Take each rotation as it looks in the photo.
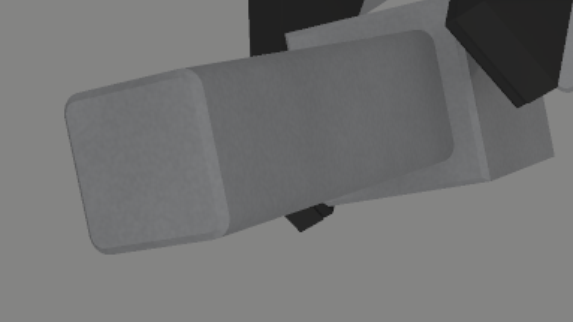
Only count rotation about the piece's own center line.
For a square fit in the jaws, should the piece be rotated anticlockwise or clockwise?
anticlockwise
